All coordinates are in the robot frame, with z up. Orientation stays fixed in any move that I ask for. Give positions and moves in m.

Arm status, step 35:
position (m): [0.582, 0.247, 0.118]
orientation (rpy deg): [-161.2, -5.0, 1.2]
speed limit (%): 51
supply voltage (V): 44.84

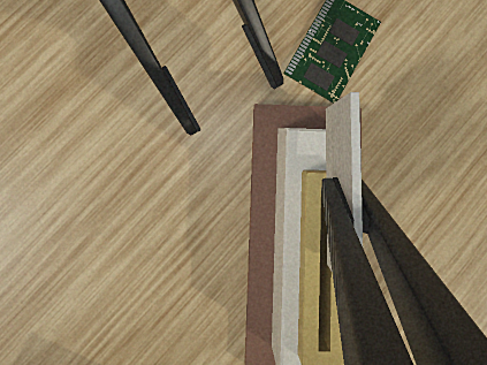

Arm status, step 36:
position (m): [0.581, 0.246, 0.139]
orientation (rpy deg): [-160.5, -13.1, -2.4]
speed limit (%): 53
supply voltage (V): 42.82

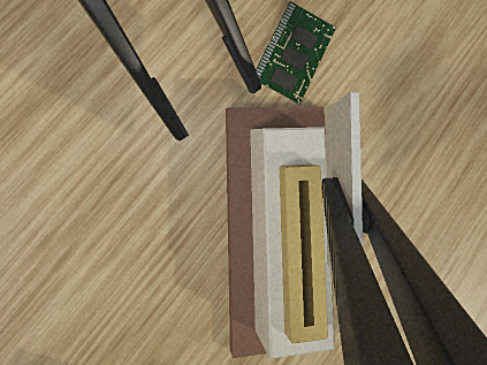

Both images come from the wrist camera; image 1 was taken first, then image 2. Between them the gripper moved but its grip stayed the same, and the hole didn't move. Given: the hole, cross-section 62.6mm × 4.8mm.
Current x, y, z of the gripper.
[0.581, 0.246, 0.139]

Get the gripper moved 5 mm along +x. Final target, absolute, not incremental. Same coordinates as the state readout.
[0.586, 0.246, 0.139]

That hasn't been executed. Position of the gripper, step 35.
[0.582, 0.247, 0.118]
